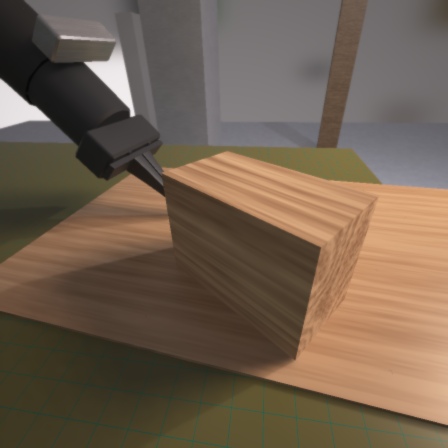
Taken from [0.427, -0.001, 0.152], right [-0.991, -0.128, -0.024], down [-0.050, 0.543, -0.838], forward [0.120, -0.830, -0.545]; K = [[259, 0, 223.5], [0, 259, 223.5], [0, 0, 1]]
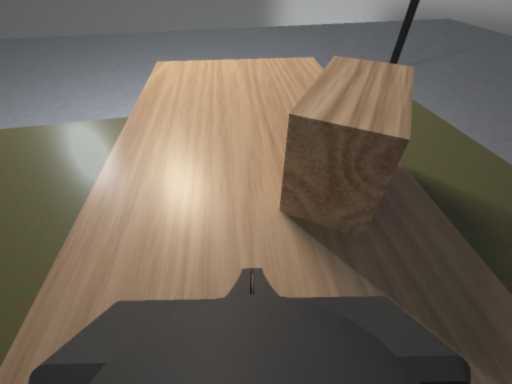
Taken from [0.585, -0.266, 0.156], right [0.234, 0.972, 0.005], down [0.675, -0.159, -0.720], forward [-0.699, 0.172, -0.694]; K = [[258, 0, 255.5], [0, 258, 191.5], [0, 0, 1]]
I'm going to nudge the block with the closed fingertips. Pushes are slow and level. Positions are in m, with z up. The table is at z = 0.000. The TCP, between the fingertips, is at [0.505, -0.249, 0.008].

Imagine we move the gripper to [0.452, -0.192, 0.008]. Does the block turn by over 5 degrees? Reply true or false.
false
